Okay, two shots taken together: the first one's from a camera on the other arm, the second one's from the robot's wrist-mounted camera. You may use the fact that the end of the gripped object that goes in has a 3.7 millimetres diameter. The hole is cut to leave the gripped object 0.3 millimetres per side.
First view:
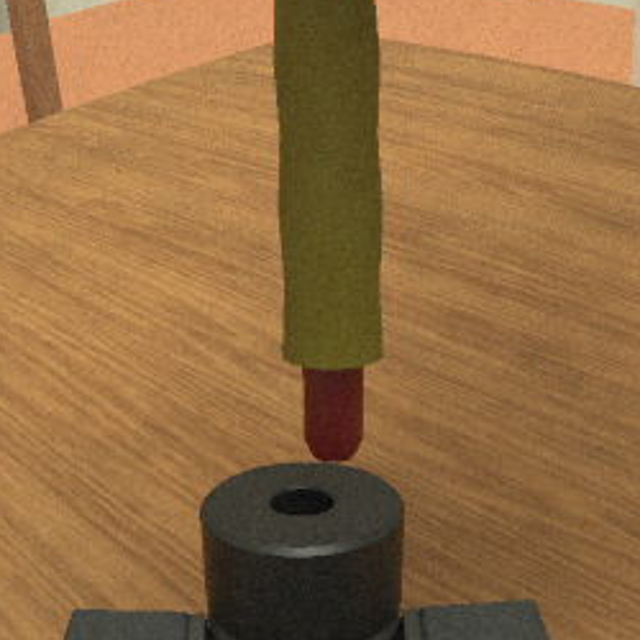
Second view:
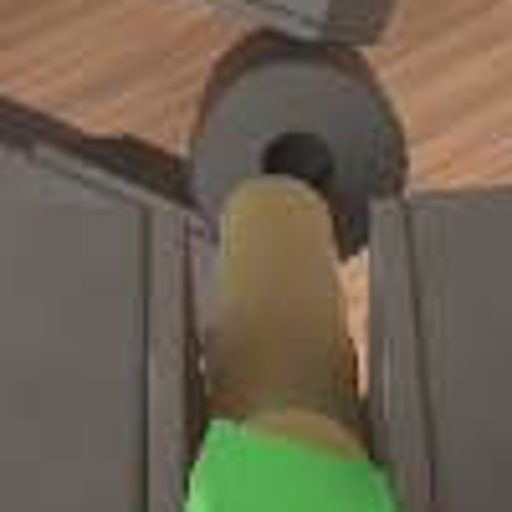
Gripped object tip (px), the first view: [333, 454]
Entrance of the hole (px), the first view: [302, 500]
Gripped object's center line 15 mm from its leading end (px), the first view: [330, 217]
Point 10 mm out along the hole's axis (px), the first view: [298, 355]
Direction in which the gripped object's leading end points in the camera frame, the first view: [0.03, 0.97, 0.25]
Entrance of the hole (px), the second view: [298, 167]
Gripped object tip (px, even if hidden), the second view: [274, 205]
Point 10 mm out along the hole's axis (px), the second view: [302, 199]
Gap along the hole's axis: 3.6 mm
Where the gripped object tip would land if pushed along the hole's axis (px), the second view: [273, 193]
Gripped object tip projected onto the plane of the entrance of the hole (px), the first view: [333, 505]

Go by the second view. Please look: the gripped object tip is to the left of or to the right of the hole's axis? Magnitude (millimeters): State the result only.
1.5 mm left

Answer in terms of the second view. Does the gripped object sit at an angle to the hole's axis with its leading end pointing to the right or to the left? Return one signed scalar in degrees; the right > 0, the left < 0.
0

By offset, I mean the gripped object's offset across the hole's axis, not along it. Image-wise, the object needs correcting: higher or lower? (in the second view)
Higher
